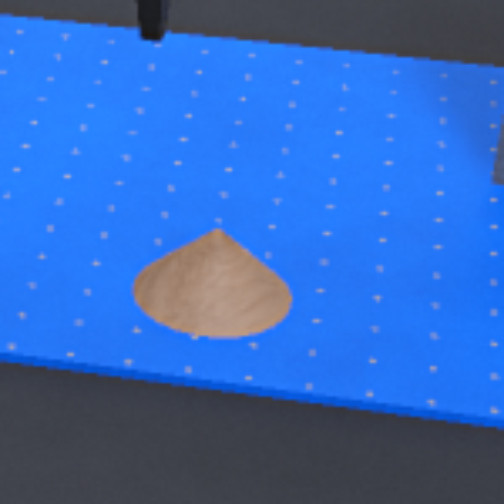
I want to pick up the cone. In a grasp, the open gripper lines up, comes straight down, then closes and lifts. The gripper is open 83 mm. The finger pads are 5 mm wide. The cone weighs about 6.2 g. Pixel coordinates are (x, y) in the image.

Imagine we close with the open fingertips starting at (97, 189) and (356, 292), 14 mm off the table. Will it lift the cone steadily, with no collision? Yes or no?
No
